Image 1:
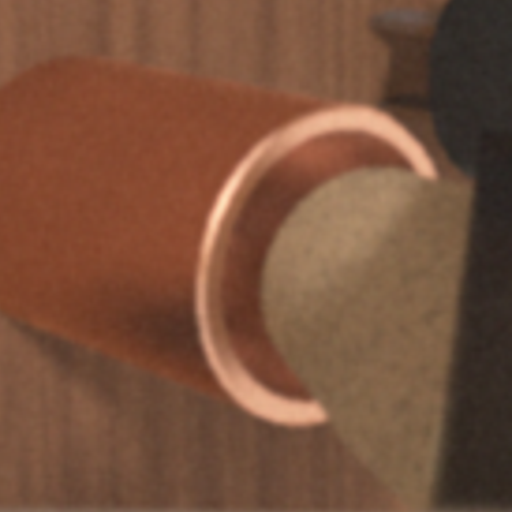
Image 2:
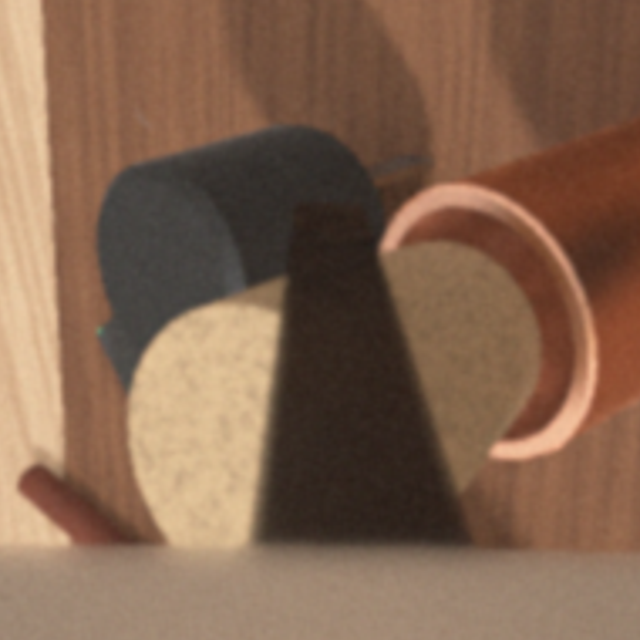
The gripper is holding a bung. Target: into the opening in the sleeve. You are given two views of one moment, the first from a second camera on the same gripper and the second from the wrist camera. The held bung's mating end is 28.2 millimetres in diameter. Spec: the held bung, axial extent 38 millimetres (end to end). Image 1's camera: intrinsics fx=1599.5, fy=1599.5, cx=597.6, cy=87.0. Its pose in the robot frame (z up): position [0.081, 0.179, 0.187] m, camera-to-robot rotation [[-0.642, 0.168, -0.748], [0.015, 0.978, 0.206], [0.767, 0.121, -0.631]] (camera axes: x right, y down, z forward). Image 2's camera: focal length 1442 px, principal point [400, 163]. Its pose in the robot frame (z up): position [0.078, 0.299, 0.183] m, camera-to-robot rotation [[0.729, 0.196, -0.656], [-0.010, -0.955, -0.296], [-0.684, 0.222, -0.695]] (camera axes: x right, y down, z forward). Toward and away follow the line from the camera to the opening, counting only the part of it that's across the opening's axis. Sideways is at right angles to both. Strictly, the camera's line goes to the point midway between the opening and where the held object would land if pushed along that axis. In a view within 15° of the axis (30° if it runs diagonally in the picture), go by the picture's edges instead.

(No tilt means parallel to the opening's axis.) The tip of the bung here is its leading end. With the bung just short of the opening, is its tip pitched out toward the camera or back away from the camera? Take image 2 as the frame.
Back away from the camera

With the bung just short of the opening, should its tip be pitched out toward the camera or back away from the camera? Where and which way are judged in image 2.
Out toward the camera
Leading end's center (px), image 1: [364, 275]
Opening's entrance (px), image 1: [334, 265]
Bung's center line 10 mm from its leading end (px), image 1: [414, 308]
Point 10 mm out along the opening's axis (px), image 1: [401, 285]
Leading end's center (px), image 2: [449, 338]
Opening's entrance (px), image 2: [476, 325]
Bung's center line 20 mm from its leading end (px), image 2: [358, 396]
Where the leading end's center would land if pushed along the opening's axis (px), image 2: [477, 325]
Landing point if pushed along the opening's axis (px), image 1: [333, 266]
